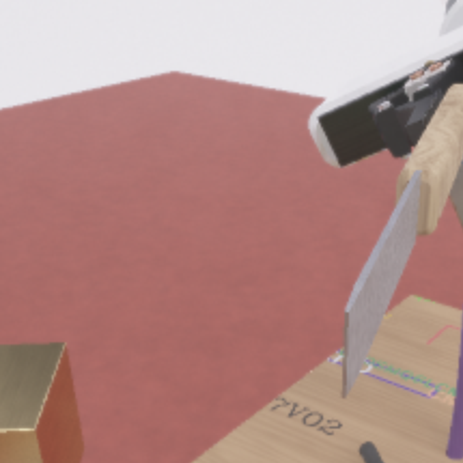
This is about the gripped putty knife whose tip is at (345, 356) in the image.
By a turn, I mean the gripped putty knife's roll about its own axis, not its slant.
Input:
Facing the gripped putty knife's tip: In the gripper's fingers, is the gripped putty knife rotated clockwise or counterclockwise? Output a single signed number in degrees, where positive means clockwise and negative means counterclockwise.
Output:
28
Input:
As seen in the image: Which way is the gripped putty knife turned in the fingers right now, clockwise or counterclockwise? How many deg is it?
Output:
Clockwise, 28°
